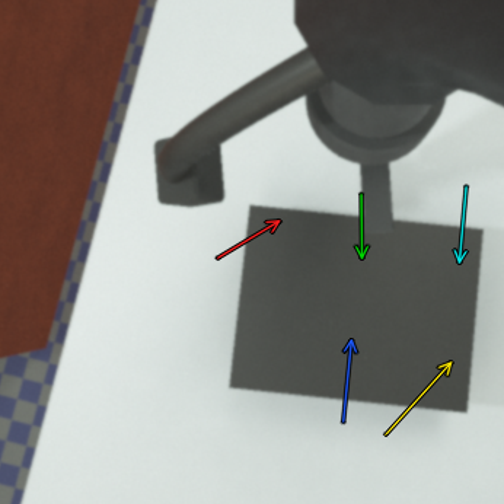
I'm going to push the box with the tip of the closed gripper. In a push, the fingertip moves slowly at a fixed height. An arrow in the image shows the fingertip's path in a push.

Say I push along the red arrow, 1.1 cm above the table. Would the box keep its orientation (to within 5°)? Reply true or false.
false
